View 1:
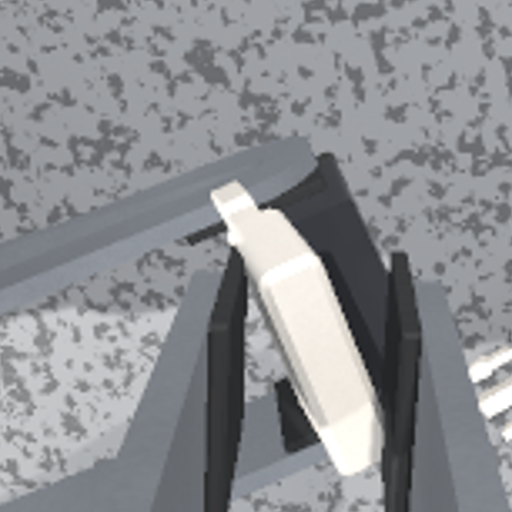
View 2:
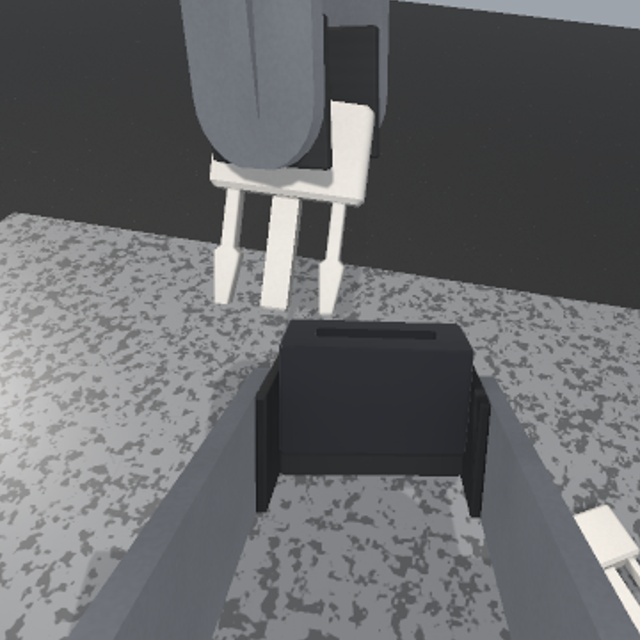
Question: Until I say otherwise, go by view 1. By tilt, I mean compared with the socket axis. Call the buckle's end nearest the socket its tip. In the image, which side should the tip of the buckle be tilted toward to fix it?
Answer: Right

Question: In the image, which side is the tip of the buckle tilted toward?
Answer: Left

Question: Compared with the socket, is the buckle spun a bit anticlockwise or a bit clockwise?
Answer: clockwise

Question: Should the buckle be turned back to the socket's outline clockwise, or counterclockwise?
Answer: counterclockwise

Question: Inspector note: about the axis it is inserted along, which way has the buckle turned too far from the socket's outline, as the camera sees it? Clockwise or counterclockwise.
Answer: clockwise

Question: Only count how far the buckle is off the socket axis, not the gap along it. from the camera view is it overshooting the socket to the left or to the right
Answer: to the left

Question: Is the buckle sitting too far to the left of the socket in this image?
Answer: Yes

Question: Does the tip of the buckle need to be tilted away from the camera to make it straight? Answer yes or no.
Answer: yes

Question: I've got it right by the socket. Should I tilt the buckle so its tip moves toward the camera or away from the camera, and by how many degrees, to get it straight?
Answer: Tip away from the camera, 3°

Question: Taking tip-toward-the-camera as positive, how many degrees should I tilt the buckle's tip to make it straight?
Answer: -3 degrees

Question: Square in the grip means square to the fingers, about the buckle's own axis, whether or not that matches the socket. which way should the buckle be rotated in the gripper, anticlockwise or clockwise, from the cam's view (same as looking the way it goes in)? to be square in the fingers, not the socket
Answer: clockwise

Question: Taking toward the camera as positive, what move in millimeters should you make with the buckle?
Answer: -17.3 mm

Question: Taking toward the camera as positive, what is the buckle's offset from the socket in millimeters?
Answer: 17.3 mm

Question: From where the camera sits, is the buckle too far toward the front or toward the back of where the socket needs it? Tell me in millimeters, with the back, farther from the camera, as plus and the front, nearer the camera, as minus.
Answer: -17.3 mm
